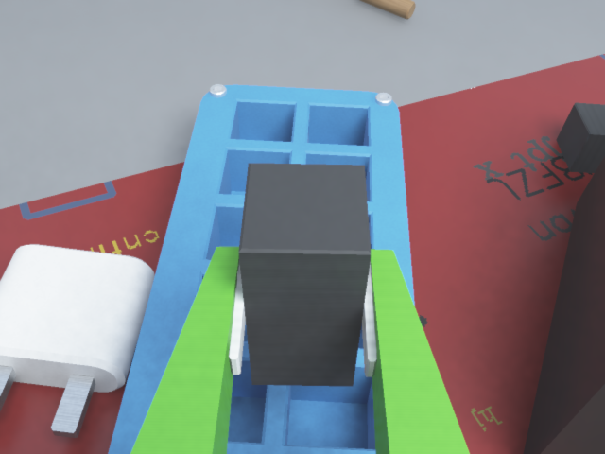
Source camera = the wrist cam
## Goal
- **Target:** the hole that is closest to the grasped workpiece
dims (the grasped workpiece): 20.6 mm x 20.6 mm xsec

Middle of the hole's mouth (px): (332, 403)
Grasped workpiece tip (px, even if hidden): (303, 343)
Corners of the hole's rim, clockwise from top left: (291, 361), (374, 366), (377, 448), (285, 443)
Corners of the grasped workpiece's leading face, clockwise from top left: (260, 304), (347, 306), (350, 385), (254, 383)
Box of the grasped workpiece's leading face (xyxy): [254, 304, 350, 385]
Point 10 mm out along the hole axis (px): (334, 382)
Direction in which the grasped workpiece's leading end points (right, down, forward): [-0.01, 0.68, 0.74]
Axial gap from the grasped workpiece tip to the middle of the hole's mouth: 24 mm
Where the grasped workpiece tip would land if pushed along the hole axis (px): (301, 396)
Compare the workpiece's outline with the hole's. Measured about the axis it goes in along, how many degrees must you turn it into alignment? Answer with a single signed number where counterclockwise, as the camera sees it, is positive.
-2 degrees
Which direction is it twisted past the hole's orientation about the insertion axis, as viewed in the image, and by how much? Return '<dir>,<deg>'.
counterclockwise,2
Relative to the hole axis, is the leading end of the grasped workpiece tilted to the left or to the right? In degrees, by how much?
Right, 1°
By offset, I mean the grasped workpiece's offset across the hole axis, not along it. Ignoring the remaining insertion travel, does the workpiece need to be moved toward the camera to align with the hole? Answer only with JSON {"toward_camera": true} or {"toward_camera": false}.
{"toward_camera": true}
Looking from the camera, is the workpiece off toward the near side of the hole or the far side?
Far side
